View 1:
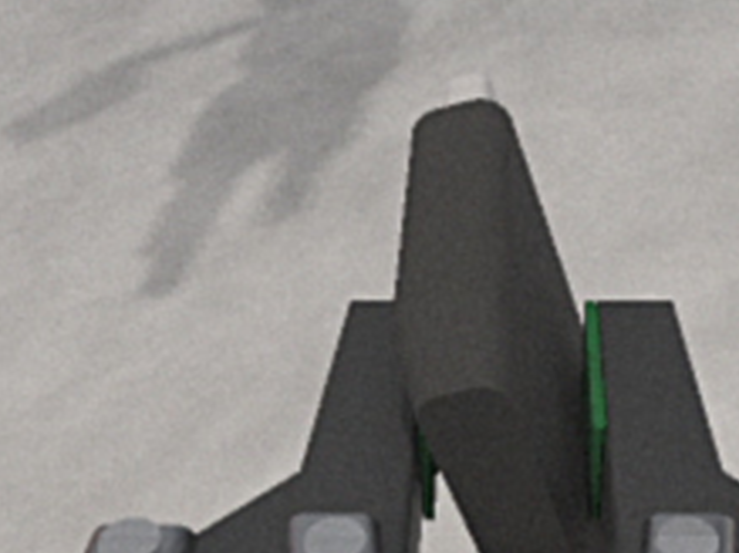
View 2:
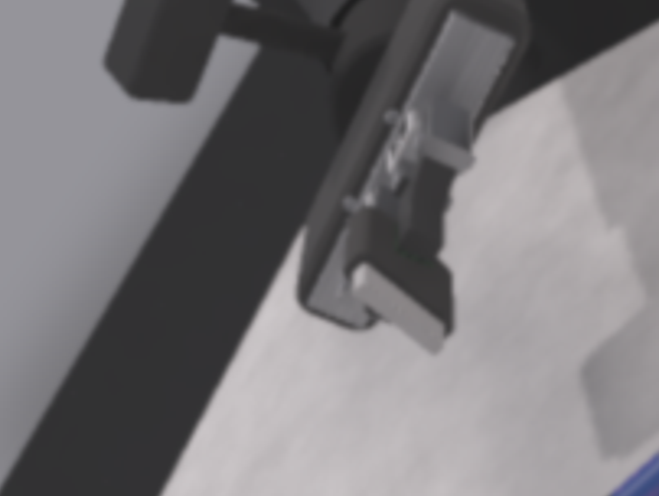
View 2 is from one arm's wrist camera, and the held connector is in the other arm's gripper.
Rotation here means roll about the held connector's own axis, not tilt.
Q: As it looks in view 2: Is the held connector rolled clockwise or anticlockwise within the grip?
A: clockwise
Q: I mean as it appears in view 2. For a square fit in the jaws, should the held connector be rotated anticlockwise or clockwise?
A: anticlockwise
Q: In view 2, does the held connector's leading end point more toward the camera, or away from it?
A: toward
